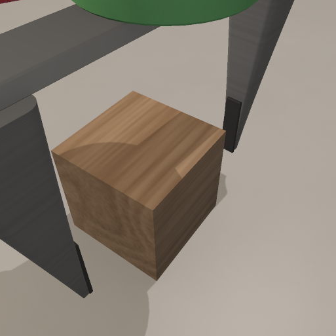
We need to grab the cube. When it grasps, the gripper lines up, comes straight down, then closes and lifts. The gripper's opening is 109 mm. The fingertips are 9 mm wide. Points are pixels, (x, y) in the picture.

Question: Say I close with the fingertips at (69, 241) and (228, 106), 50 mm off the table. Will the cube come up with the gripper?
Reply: Yes.
